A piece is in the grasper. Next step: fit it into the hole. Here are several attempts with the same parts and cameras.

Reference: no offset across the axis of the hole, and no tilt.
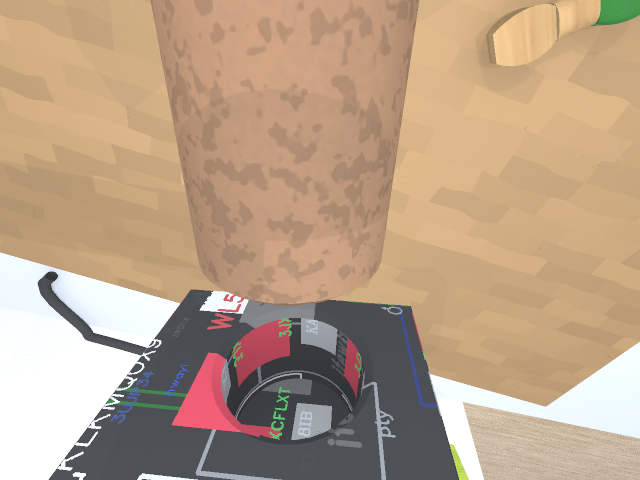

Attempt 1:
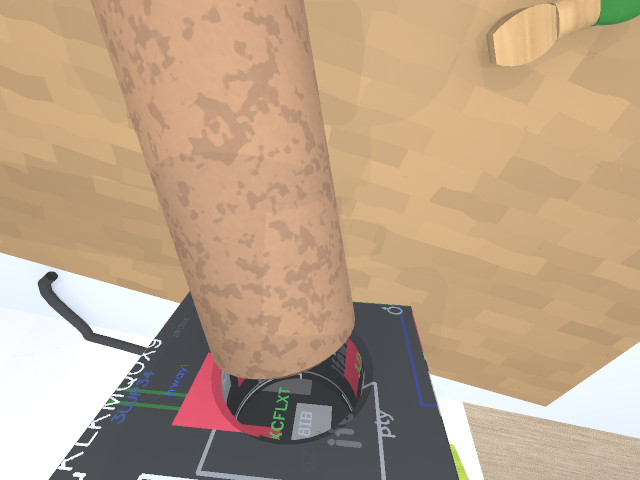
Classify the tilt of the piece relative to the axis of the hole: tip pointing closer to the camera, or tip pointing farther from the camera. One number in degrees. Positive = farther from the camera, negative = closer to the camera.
-11
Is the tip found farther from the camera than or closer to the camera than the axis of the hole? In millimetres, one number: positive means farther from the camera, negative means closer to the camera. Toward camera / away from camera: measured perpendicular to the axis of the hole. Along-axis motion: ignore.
2.5
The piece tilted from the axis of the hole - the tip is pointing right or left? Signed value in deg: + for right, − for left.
11
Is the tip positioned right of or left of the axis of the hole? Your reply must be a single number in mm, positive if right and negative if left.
-1.3
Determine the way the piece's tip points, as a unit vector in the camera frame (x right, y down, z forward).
[0.17, 0.94, 0.30]
